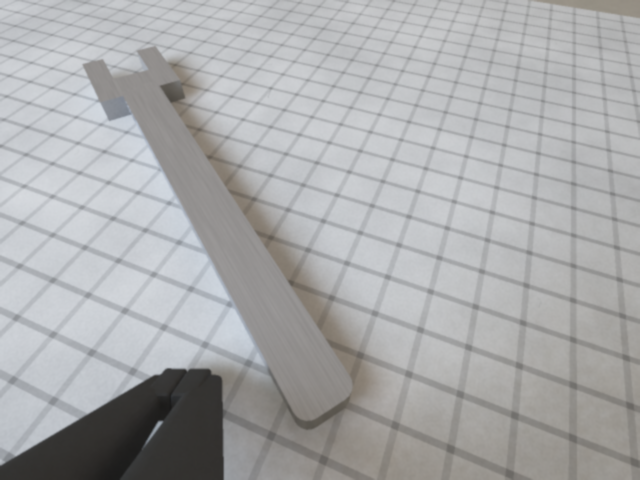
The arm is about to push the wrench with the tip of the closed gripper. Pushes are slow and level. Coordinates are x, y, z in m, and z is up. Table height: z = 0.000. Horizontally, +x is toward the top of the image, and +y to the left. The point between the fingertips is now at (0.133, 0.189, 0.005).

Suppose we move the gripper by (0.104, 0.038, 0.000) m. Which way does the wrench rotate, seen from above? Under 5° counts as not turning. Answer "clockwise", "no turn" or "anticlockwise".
no turn

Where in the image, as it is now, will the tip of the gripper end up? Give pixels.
(152, 147)

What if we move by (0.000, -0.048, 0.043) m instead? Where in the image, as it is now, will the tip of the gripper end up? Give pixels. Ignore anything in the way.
(371, 314)

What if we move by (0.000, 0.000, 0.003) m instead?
(185, 376)

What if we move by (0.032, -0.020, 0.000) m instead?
(267, 285)
